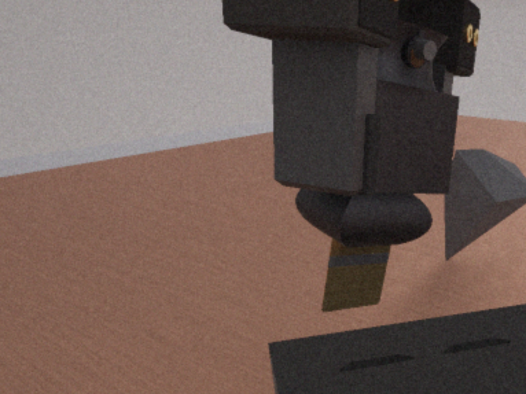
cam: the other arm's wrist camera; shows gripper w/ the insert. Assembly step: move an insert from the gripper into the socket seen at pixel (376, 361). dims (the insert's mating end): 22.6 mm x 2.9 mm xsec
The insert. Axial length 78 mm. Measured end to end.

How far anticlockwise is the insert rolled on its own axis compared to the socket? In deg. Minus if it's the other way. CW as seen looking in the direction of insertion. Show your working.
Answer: Across its tip, its midline runs from (321, 310) to (374, 302)
Matched to the socket, that would run from (316, 304) to (379, 307)
So it's rolled about 22° anticlockwise
=> 22
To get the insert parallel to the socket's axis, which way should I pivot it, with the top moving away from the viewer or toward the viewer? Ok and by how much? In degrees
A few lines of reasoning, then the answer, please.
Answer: If it were straight, the insert would be seen about 63° from end-on
It's seen about 66° from end-on
Its top leans 66 - 63 = 3° away from the viewer, so its tip points toward the viewer
=> toward, 3 degrees
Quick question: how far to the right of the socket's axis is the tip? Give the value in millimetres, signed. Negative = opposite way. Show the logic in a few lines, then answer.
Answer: Tip at (348, 306), socket at (376, 361)
Gap along the axis ≈ 11.8 mm
Pushed straight in, it lands at (350, 338)
Its miss has a component of 25.6 px to the left
Scale that way ≈ 3.17 px/mm
Offset = 25.6 / 3.17 = 8.1 mm
=> -8.1
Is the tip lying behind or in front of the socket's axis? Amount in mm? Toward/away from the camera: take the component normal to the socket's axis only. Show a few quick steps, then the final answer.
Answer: Tip at (348, 306), socket at (376, 361)
Gap along the axis ≈ 11.8 mm
Pushed straight in, it lands at (350, 338)
Its miss has a component of 24.3 px away from the viewer
Scale that way ≈ 1.69 px/mm
Offset = 24.3 / 1.69 = 14.4 mm
=> behind, 14.4 mm
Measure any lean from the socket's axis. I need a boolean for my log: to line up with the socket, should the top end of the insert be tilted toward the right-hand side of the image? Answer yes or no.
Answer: no
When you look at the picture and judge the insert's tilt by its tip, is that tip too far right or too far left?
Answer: The tip is too far left.
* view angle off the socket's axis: 56 degrees
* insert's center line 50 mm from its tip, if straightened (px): (341, 139)
